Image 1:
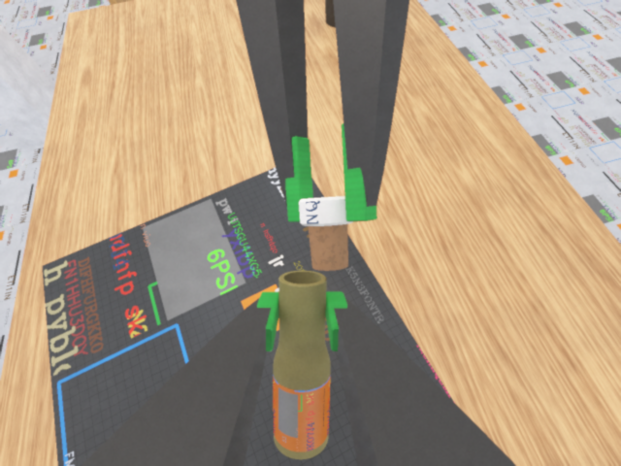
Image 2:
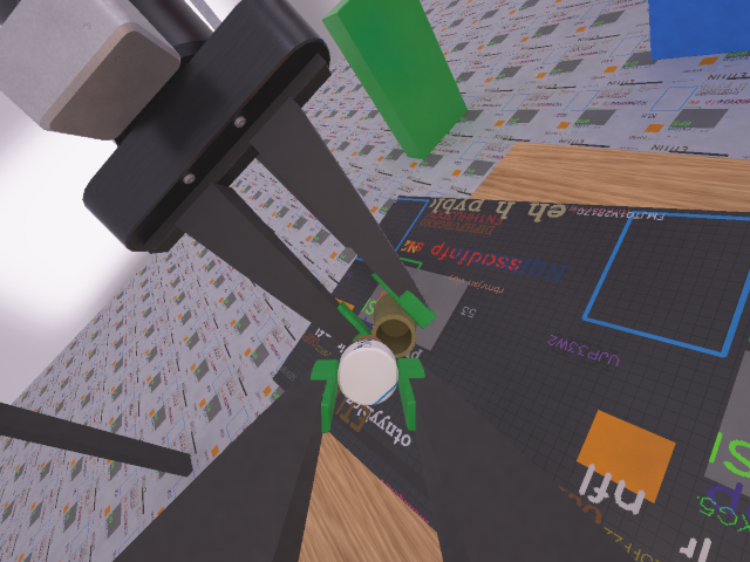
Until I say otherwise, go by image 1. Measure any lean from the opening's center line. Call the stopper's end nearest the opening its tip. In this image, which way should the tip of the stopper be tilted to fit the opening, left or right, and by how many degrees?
Left, 5 degrees
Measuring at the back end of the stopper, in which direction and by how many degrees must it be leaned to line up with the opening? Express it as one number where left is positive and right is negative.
-5°
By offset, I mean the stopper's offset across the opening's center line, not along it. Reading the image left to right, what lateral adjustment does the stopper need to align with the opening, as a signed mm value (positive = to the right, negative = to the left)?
-11.8 mm
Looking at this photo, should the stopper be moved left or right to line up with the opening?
It should be moved left.
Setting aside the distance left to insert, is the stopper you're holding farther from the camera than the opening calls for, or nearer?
Nearer
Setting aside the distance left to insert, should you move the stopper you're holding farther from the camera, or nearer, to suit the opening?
Farther
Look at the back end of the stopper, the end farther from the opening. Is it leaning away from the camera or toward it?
Away
